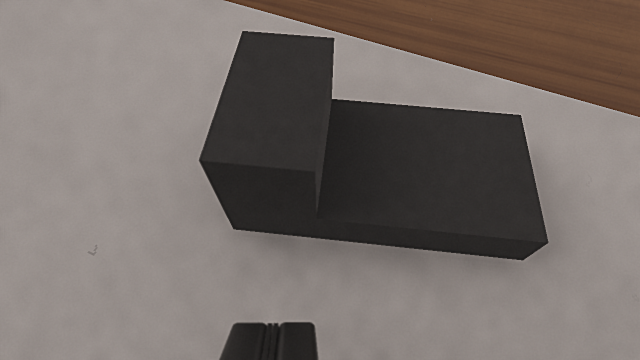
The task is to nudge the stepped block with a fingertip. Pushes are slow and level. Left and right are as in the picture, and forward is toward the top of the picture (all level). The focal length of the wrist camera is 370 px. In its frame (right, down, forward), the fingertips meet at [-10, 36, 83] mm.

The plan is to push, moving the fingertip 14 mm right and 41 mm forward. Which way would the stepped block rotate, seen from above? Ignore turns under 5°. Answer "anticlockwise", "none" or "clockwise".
none

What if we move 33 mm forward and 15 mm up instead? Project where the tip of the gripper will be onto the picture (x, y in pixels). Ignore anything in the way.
[276, 177]
